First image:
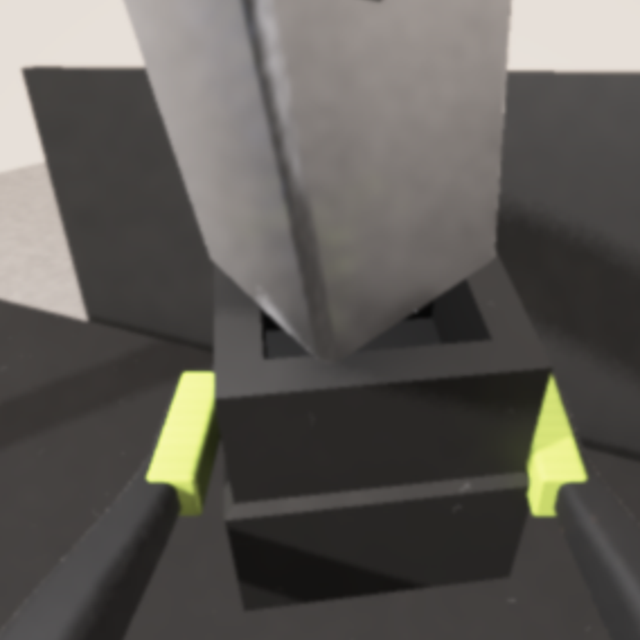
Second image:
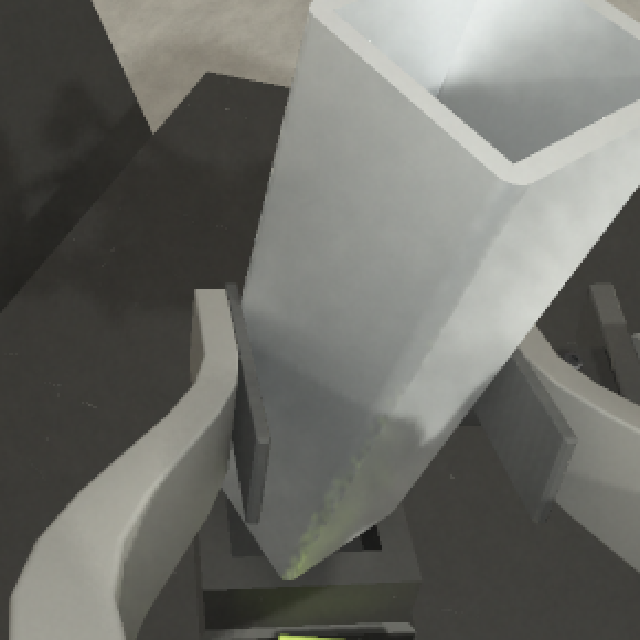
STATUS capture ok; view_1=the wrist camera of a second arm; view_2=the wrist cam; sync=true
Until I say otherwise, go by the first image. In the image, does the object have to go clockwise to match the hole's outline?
Yes.
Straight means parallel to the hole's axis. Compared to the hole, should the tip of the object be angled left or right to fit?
Left.
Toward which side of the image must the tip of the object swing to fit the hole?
Left
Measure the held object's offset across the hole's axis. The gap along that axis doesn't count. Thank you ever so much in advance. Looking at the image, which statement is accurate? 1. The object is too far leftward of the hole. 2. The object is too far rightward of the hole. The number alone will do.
1
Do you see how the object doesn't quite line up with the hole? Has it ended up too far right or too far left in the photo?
It's ended up too far left.
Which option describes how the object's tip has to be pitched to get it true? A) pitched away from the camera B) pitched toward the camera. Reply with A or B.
B
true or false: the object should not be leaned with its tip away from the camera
true
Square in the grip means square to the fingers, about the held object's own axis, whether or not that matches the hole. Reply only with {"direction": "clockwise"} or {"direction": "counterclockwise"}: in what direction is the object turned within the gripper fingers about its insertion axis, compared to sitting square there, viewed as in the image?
{"direction": "counterclockwise"}
